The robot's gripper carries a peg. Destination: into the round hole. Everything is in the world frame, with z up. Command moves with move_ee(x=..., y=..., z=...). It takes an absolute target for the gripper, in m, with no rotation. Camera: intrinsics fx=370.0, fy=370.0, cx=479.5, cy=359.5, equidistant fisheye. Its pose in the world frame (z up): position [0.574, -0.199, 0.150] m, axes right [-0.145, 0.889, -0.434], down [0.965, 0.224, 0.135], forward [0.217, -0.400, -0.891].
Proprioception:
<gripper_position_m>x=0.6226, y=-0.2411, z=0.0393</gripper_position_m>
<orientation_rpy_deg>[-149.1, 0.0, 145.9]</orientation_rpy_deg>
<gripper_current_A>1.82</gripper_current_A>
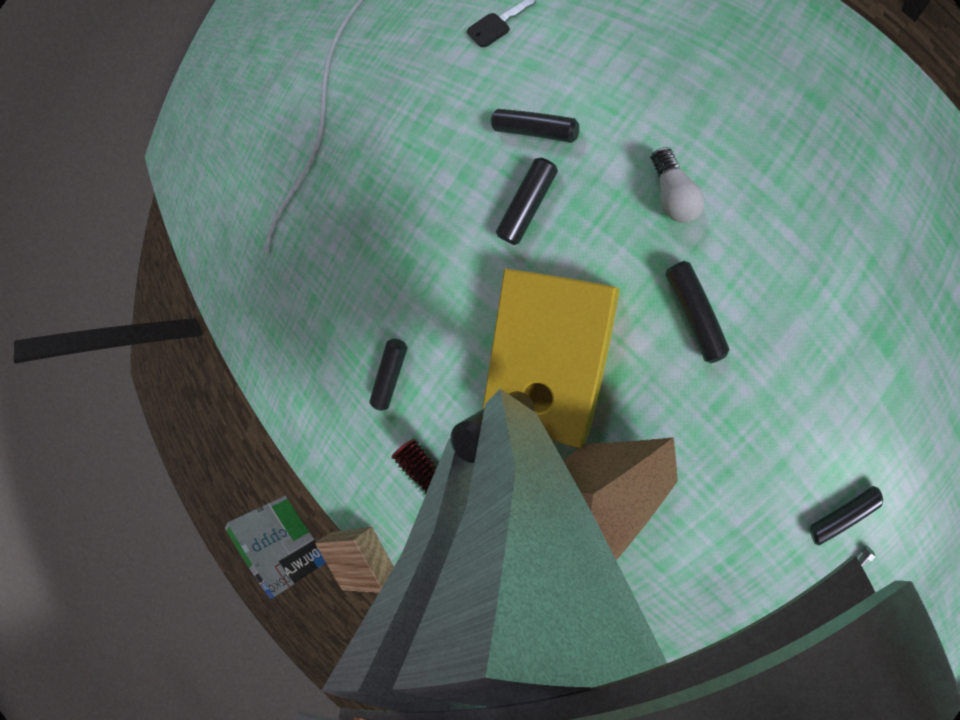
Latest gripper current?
1.82 A
